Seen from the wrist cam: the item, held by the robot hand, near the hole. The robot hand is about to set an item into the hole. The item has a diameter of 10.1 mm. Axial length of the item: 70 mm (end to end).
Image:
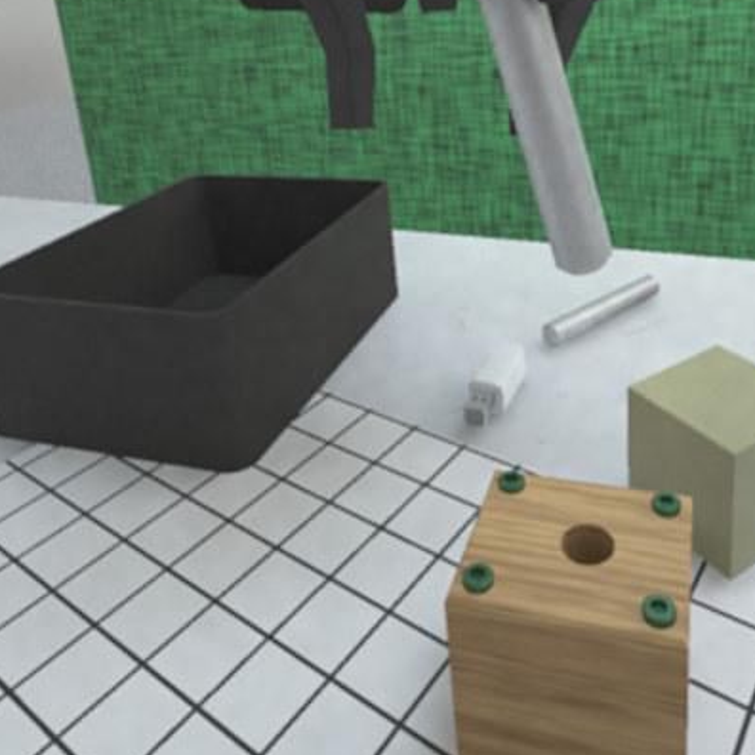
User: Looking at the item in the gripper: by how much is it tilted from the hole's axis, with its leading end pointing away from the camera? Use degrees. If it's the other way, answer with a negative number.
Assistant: -2.3

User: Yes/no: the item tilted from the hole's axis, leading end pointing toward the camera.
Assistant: Yes

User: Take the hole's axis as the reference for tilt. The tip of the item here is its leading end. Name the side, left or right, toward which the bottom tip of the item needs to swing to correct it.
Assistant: left

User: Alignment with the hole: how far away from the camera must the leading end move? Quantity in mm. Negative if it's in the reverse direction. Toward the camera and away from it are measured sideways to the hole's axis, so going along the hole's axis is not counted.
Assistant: 10

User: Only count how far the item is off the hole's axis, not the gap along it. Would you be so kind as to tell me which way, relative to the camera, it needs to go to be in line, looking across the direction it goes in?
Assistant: Away from the camera

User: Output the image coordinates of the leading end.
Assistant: (586, 267)

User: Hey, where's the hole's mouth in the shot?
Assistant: (587, 544)

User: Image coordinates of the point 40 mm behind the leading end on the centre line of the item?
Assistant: (524, 44)

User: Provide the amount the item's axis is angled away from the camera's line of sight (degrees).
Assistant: 68.6°

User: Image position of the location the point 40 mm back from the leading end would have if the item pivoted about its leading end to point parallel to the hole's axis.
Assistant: (581, 35)

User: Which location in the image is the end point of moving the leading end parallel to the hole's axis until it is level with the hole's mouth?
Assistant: (594, 584)
